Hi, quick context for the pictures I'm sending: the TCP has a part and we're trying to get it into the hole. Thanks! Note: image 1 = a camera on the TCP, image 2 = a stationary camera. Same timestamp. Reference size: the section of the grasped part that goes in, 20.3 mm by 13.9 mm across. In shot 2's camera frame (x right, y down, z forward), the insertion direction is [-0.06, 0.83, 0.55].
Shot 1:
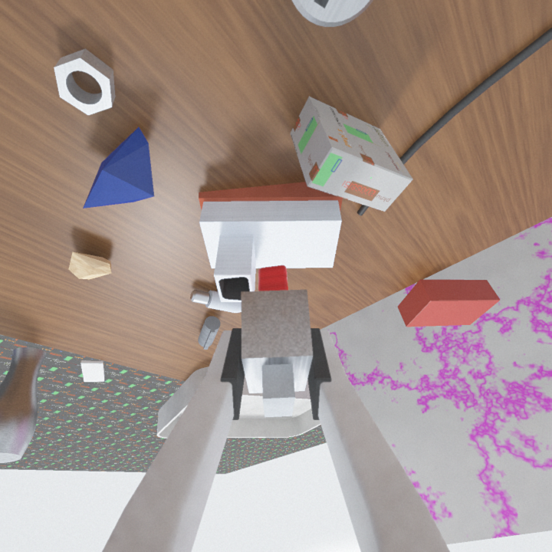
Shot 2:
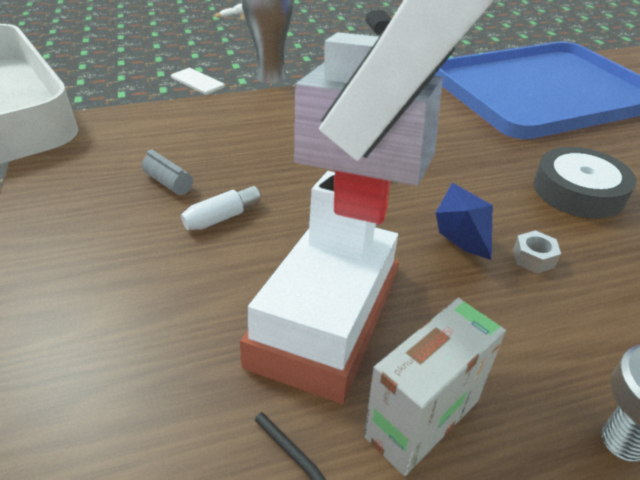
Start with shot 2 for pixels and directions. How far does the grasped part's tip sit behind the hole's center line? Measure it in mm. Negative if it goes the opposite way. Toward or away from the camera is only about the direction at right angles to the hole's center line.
-23.3
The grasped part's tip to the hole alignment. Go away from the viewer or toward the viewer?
Away
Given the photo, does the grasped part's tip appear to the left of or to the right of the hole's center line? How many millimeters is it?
Right, 7.4 mm
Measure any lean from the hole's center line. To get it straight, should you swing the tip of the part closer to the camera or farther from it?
closer
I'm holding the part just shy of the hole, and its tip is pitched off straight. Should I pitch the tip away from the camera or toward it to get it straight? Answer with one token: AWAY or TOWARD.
TOWARD
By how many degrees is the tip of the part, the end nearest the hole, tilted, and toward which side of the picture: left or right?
3° to the right
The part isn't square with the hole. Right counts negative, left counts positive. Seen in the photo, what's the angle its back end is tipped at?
3°
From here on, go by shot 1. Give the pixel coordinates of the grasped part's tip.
[272, 276]
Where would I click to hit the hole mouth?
[235, 289]
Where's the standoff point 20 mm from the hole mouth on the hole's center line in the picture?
[232, 321]
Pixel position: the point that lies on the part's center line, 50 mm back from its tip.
[277, 373]
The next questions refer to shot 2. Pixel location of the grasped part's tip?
[362, 211]
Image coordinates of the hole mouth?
[347, 185]
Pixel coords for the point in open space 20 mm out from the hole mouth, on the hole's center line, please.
[351, 142]
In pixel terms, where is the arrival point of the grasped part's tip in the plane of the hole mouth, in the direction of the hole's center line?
[362, 214]
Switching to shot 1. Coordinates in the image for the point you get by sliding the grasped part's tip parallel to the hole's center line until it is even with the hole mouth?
[272, 274]
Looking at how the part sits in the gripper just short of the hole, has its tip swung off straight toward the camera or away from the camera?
Its tip has swung 2° toward the camera.
